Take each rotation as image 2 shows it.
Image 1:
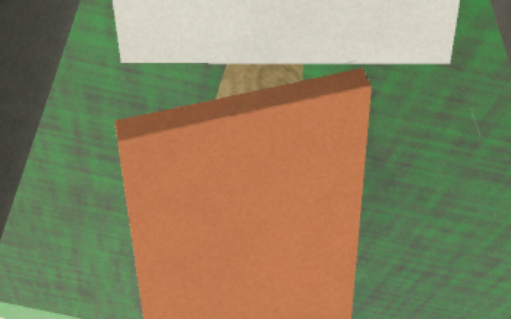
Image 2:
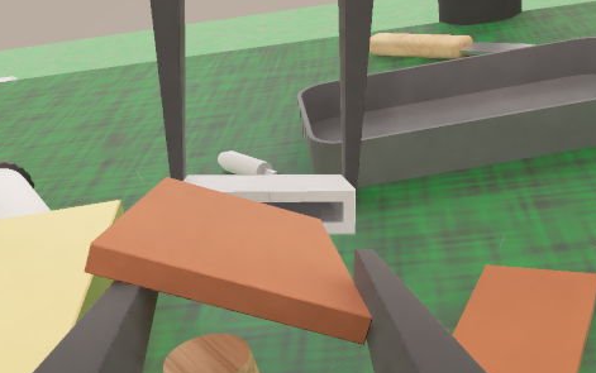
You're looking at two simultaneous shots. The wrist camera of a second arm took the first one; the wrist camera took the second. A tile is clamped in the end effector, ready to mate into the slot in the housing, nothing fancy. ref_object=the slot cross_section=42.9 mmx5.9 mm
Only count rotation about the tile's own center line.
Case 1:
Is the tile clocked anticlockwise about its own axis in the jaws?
no
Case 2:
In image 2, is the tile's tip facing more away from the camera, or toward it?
away
